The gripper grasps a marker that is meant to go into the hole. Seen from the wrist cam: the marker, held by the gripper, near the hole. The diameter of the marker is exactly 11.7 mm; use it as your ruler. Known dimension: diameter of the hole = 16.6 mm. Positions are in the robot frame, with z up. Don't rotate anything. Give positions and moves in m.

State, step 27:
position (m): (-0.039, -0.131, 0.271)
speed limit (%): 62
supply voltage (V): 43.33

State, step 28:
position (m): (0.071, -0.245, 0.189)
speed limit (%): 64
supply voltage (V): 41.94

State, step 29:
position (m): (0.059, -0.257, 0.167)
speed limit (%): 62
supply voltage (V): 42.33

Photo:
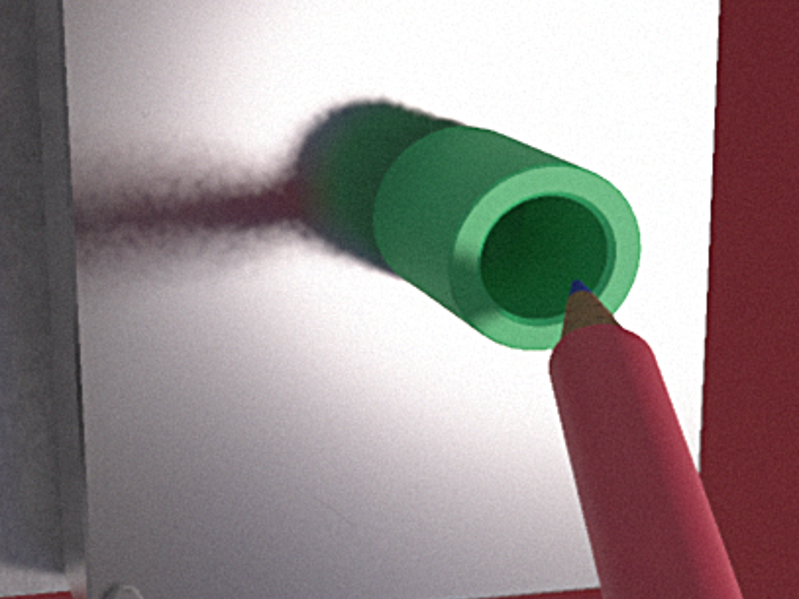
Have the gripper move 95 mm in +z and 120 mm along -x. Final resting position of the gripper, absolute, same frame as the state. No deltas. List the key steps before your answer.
Now at (0.059, -0.257, 0.167)
Move by (-0.120, 0.000, 0.095)
x: 0.059 - 0.120 = -0.061
y: -0.257 + 0.000 = -0.257
z: 0.167 + 0.095 = 0.262
Answer: (-0.061, -0.257, 0.262)
